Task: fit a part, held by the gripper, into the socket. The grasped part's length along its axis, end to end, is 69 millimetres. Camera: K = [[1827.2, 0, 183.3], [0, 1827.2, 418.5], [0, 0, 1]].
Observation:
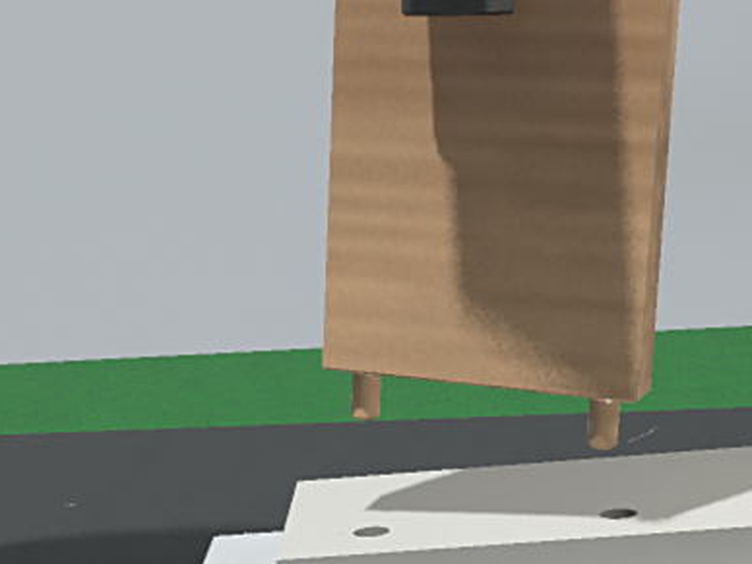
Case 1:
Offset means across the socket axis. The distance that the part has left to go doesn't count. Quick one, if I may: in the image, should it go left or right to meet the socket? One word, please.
right
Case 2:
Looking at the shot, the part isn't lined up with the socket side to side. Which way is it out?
Left
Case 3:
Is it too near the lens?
No
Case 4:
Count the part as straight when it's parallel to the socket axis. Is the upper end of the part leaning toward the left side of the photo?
No
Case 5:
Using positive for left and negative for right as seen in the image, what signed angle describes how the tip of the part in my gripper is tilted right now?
8°
